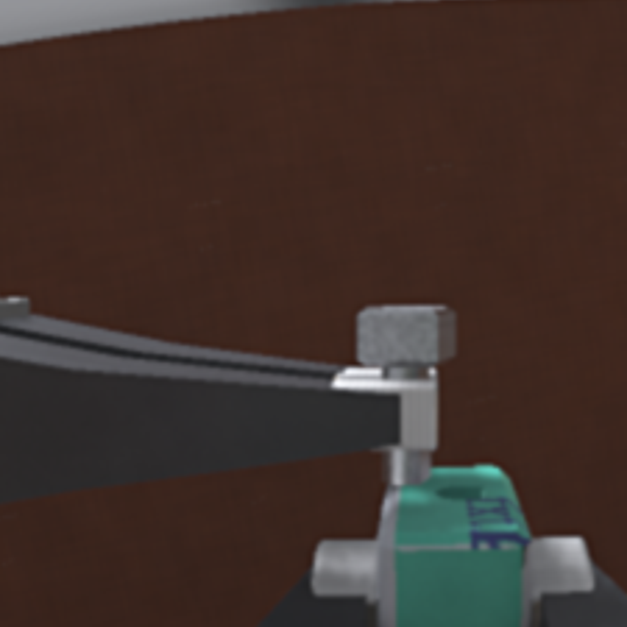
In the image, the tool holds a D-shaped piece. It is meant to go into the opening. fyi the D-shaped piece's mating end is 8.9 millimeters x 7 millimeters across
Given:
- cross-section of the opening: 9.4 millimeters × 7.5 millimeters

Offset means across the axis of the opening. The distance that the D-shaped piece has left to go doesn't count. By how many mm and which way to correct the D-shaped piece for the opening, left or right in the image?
8.7 mm right
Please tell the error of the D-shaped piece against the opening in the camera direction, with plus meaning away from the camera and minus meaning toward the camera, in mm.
+8.2 mm
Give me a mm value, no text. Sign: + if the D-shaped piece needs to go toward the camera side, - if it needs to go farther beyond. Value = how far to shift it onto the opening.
8.2
